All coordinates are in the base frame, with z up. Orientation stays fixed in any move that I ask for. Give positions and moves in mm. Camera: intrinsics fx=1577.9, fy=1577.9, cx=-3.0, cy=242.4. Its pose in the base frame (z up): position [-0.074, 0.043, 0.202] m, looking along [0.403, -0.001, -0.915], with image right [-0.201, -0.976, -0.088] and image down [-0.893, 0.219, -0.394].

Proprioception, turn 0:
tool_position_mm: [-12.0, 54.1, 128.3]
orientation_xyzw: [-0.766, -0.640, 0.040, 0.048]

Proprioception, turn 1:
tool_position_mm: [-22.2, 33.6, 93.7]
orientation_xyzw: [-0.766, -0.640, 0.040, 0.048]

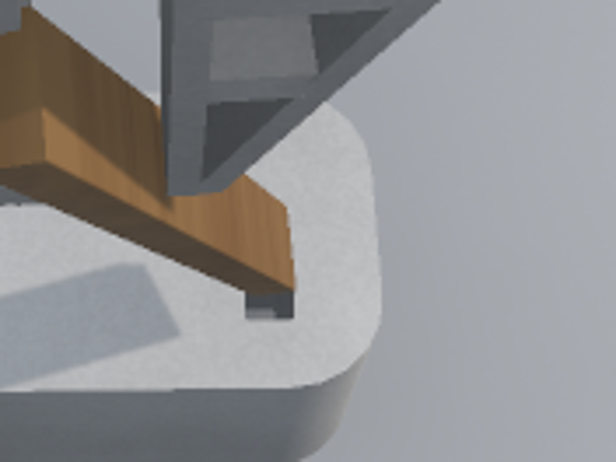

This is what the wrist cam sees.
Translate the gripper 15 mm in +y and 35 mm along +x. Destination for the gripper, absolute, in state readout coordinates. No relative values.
[12.8, 48.6, 93.7]
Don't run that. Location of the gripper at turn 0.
[-12.0, 54.1, 128.3]
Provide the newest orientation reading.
[-0.766, -0.640, 0.040, 0.048]
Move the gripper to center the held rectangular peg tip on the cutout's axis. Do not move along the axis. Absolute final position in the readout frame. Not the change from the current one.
[-21.9, 33.1, 93.7]
